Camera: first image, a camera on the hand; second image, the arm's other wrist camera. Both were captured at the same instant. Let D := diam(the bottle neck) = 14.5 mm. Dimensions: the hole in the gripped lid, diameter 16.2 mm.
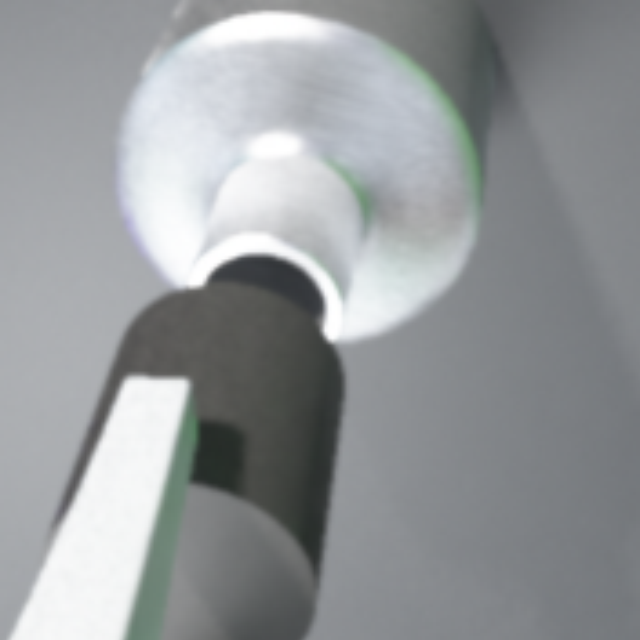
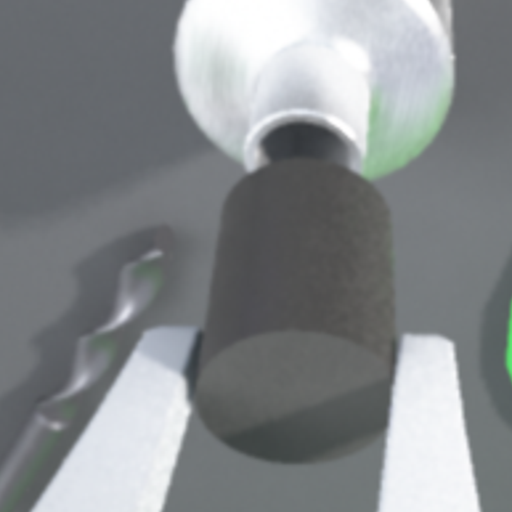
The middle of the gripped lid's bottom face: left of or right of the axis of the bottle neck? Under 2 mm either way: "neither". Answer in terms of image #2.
neither
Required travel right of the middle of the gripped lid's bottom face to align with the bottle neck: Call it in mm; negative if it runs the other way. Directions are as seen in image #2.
-1
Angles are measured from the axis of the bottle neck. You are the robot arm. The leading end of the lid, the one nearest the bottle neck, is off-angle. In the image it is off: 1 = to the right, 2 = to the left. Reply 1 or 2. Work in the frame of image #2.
2
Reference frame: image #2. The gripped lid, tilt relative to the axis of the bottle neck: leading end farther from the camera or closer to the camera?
closer
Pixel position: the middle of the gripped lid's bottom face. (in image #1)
(231, 379)
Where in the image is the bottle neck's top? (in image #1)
(263, 308)
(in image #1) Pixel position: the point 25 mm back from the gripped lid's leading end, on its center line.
(182, 576)
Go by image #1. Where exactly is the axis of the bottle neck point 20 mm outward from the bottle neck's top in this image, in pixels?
(223, 442)
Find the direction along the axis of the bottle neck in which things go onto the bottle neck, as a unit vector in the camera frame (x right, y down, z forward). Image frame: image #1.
[0.04, -0.63, 0.78]
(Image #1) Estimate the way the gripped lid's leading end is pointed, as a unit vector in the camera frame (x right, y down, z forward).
[0.00, -0.60, 0.80]
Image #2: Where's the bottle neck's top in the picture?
(304, 163)
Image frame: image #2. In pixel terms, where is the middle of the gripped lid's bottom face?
(307, 225)
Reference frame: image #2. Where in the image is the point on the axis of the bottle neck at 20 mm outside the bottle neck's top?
(290, 266)
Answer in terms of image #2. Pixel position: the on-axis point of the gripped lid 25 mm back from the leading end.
(298, 390)
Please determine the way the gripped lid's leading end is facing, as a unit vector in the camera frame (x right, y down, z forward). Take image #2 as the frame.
[-0.11, -0.68, 0.72]
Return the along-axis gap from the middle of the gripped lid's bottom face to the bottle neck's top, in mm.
13 mm
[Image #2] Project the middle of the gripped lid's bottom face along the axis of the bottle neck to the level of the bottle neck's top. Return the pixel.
(315, 159)
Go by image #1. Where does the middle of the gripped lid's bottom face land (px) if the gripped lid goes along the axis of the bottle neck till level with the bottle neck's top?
(258, 294)
